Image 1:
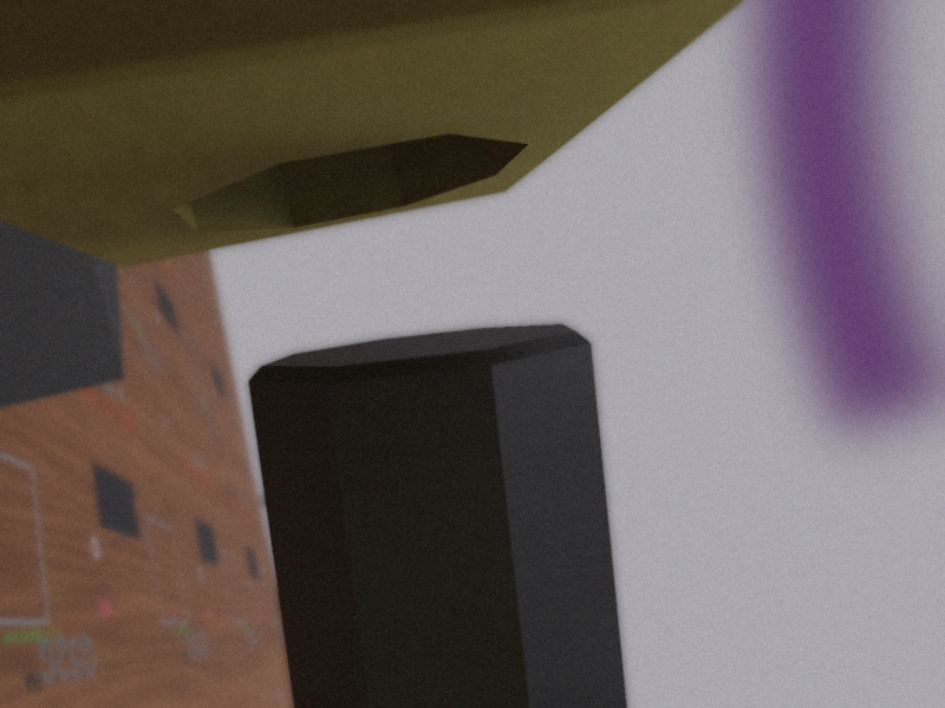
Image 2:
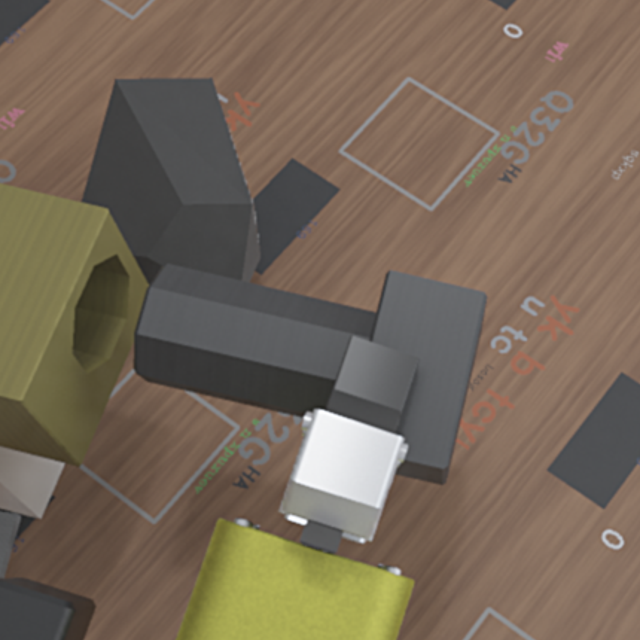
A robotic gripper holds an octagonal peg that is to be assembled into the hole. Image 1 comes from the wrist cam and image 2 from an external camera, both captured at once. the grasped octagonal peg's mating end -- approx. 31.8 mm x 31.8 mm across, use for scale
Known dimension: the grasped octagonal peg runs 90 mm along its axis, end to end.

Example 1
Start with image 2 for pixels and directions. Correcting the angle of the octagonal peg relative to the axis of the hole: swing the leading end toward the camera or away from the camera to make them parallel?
Away
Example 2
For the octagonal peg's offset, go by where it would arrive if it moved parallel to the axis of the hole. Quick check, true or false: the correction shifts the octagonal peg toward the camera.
False
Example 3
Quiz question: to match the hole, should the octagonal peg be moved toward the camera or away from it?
Away from it
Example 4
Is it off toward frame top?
Yes
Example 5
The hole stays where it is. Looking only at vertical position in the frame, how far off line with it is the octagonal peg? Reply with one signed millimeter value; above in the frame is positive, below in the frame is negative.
+1.1 mm
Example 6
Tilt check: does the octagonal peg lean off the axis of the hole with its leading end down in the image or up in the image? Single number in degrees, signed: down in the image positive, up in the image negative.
1
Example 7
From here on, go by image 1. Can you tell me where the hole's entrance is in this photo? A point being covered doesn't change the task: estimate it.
[355, 190]
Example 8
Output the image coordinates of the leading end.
[423, 342]
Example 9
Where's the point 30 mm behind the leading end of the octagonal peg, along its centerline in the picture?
[457, 628]
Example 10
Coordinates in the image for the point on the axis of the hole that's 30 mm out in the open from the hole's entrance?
[424, 483]
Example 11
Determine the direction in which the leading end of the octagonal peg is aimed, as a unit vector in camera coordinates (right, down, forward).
[-0.11, -0.99, -0.09]
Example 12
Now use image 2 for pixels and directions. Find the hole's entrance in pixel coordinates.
[102, 313]
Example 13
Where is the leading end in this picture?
[152, 322]
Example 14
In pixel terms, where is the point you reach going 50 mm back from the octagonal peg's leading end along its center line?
[327, 362]
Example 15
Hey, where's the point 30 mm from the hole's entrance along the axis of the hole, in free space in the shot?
[202, 338]
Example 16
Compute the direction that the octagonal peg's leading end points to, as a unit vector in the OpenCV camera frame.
[-0.97, -0.23, -0.02]
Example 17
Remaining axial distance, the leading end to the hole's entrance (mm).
16.2 mm
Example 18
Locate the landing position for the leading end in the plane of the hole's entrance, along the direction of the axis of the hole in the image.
[98, 309]
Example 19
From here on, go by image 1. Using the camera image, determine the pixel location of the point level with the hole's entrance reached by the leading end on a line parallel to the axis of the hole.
[386, 184]
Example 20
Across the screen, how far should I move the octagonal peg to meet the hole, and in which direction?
3.1 mm to the left
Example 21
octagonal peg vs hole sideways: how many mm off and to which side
3.1 mm, right
